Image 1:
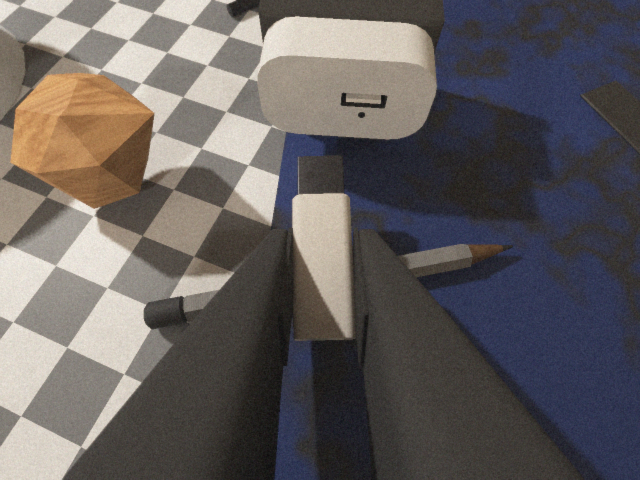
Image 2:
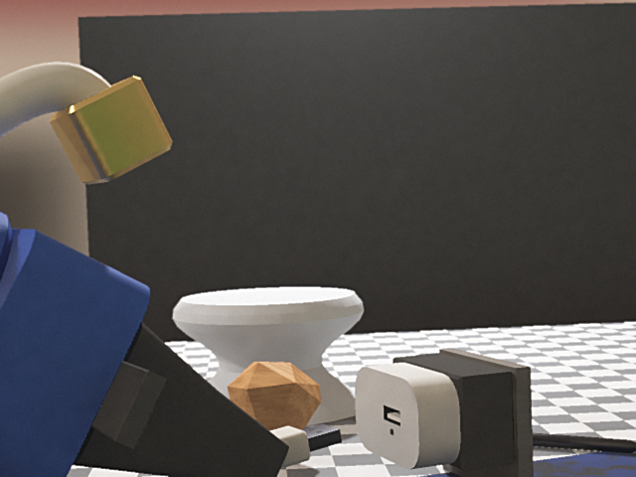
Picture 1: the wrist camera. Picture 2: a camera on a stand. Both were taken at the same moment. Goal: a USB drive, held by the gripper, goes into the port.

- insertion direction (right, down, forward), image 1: [0.07, -0.90, 0.43]
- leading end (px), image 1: [320, 159]
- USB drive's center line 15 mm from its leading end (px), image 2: [291, 445]
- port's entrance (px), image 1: [363, 100]
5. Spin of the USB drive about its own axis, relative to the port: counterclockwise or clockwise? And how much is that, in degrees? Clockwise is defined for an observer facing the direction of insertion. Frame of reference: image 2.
counterclockwise, 1 degree
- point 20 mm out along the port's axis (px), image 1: [362, 160]
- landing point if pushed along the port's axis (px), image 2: [378, 427]
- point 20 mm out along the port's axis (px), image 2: [333, 422]
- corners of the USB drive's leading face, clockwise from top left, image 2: [322, 423], [340, 429], [342, 442], [324, 436]
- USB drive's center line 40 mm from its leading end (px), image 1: [324, 310]
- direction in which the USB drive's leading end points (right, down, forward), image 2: [0.88, -0.18, 0.45]
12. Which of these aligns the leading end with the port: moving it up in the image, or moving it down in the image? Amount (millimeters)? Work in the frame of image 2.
up, 3.2 mm
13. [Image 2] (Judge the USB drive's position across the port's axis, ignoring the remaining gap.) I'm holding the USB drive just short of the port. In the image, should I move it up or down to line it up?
up
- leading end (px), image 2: [332, 433]
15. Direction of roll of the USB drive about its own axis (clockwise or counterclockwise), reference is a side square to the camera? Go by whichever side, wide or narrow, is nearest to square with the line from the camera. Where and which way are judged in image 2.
clockwise
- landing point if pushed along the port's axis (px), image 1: [324, 113]
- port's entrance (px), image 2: [391, 415]
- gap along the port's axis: 16.1 mm
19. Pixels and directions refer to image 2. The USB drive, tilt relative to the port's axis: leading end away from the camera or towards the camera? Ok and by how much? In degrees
away, 4 degrees
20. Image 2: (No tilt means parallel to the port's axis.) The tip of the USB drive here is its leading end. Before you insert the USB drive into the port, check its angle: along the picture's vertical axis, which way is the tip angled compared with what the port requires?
Up
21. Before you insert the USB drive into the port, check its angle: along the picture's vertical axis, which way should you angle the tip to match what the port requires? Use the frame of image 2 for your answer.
Down
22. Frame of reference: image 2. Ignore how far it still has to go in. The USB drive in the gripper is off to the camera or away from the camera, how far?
Away from the camera, 11.7 mm.
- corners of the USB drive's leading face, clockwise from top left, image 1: [297, 155], [342, 154], [342, 163], [298, 164]
